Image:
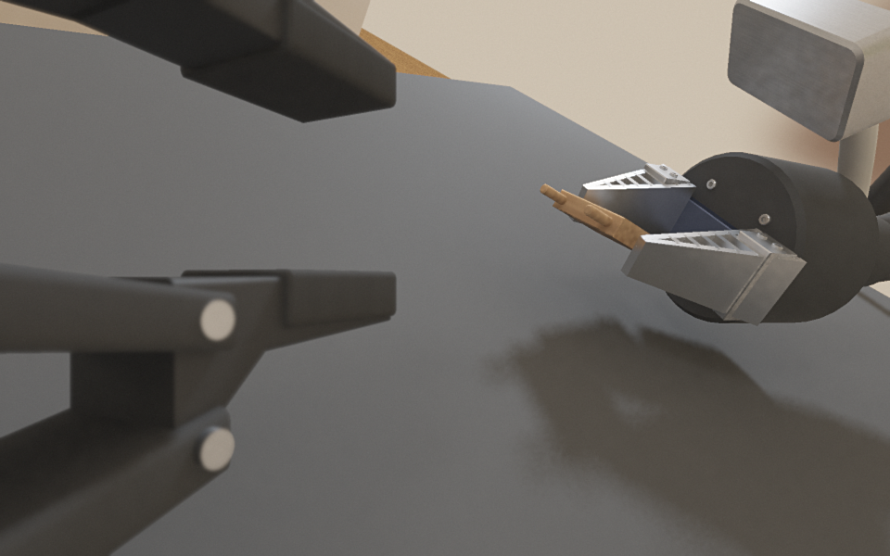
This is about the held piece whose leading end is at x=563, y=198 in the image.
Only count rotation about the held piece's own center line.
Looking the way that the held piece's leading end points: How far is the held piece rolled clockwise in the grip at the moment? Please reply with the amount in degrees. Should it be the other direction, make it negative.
13
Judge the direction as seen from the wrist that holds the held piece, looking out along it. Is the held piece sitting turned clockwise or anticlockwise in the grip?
Clockwise
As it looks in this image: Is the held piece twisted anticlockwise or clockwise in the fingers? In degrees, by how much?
Anticlockwise, 13°
